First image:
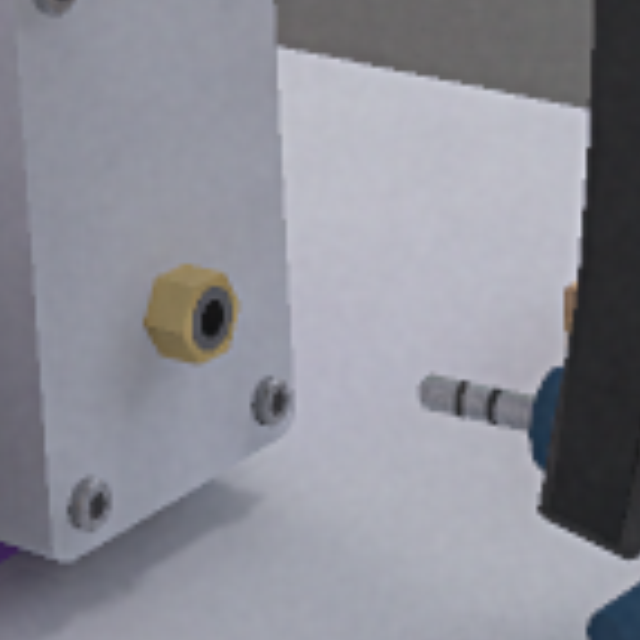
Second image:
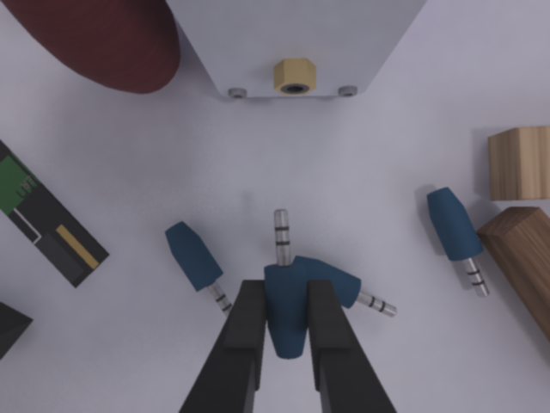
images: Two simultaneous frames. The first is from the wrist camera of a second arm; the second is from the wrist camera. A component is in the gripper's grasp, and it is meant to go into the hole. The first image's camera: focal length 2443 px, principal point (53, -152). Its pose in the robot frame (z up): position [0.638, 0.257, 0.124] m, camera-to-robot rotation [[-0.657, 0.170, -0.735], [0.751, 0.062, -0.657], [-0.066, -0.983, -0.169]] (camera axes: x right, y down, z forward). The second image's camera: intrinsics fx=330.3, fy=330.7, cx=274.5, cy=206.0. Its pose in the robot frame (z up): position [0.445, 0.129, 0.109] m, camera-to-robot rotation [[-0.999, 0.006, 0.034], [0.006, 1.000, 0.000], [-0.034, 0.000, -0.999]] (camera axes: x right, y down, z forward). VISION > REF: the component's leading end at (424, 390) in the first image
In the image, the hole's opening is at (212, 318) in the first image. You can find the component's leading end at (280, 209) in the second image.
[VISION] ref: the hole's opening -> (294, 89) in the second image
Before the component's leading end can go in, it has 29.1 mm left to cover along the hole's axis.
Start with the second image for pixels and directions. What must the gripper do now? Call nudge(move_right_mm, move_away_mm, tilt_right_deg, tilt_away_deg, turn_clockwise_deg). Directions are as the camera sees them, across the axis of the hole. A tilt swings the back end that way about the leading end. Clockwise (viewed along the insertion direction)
nudge(3.6, -0.5, -3, 0, 0)
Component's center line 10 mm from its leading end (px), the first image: (515, 410)
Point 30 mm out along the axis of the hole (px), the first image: (451, 375)
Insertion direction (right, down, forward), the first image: [-0.75, -0.06, 0.66]
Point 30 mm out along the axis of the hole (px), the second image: (295, 212)
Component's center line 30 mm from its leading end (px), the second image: (288, 331)
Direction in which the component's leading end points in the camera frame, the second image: [-0.06, -1.00, 0.00]
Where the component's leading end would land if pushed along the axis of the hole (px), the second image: (280, 89)
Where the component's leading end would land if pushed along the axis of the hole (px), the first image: (191, 333)
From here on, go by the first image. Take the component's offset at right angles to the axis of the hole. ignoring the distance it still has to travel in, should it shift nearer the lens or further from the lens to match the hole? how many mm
further from the lens, 3.0 mm
